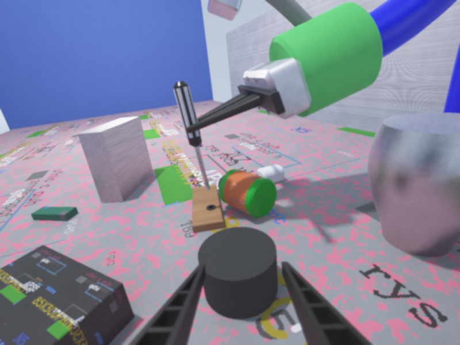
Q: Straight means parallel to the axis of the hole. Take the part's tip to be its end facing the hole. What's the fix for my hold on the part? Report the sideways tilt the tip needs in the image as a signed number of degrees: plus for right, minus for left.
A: -5°

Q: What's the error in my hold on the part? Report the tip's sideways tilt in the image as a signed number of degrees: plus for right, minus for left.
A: 5°

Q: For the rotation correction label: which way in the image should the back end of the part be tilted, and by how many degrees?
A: Right, 5°
